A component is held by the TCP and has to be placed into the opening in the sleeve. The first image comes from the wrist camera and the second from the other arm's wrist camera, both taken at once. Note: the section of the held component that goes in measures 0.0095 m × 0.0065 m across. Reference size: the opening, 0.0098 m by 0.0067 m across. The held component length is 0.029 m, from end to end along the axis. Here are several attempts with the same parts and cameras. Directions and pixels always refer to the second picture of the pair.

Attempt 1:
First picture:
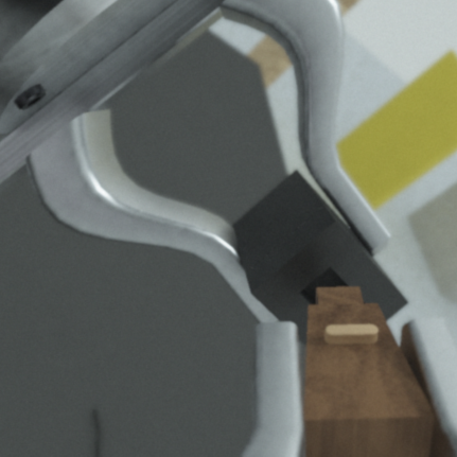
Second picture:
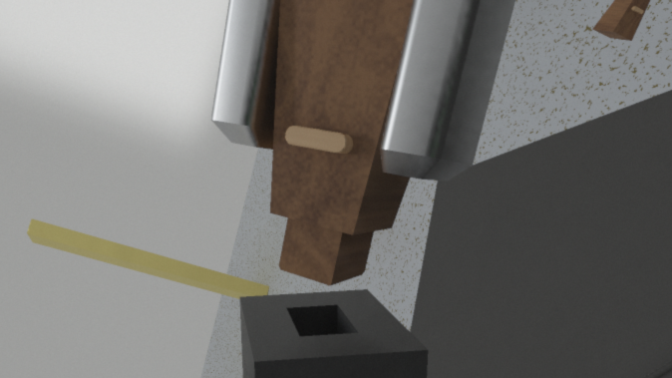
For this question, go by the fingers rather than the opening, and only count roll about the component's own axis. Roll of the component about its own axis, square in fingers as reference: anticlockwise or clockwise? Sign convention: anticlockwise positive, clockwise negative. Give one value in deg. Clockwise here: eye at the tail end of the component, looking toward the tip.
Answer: 0
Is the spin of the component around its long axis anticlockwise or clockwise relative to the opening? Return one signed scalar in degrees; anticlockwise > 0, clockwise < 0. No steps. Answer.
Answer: -38
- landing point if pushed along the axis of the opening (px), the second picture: (322, 324)

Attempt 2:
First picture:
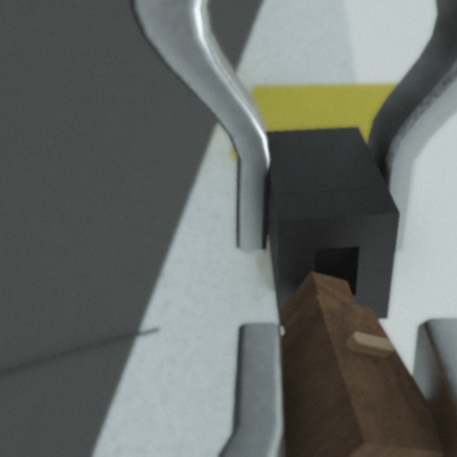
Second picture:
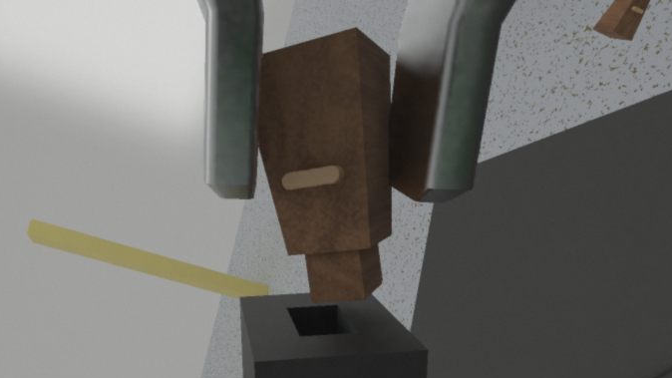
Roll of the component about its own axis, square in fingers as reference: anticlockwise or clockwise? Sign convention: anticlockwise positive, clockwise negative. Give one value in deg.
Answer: -31
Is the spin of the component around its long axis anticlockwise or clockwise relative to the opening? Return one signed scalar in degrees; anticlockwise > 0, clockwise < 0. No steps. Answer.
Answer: -30
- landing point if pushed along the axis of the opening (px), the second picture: (348, 311)

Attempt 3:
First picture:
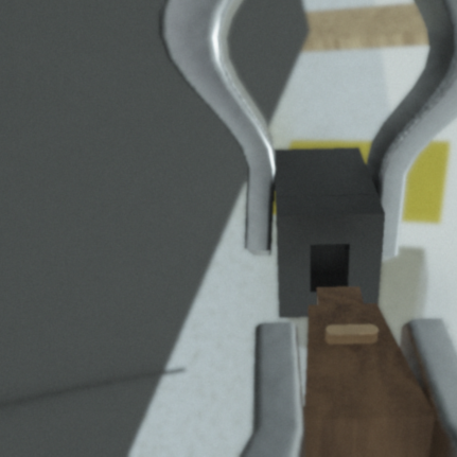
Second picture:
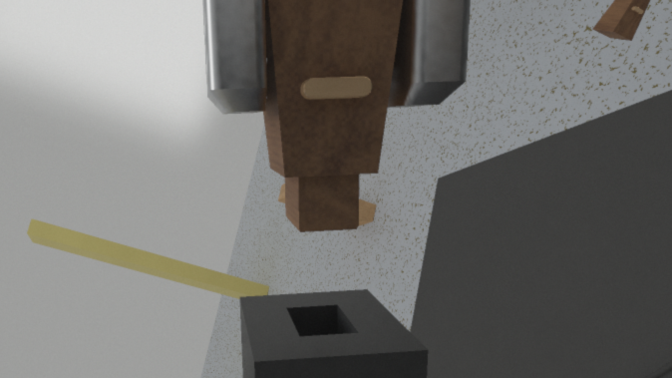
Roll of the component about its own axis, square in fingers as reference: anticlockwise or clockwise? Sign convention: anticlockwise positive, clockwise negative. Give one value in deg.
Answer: 0
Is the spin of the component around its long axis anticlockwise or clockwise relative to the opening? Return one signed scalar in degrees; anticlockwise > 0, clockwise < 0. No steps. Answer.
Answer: 0
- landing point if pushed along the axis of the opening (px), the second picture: (320, 319)

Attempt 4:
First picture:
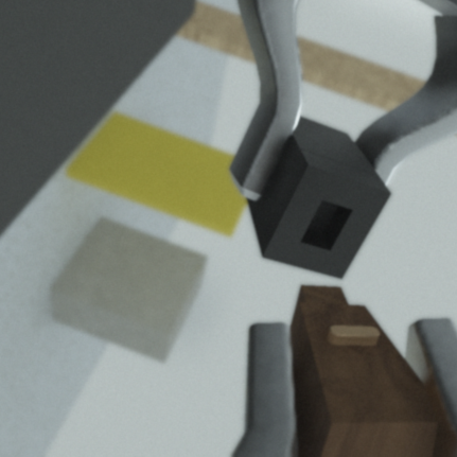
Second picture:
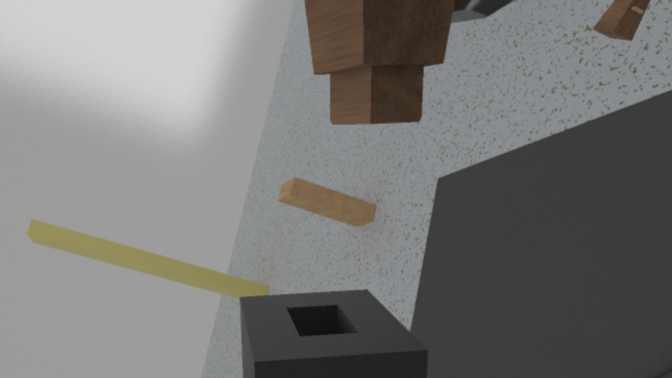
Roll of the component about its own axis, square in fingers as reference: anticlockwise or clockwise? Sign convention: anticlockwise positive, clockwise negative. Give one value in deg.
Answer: -12
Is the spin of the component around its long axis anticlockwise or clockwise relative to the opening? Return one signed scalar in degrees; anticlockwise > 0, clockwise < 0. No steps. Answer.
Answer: 13
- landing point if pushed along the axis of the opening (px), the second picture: (370, 306)

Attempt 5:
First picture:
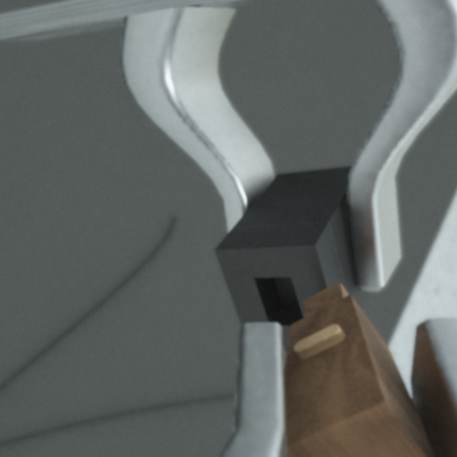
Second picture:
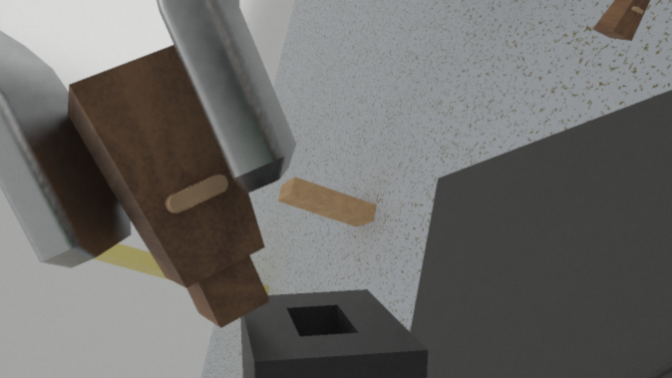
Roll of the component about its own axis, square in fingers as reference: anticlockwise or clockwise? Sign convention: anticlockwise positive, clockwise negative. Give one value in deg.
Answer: 31
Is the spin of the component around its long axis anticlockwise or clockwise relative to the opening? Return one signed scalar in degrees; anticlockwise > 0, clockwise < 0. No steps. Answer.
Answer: 16
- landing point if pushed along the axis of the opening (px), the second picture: (233, 324)
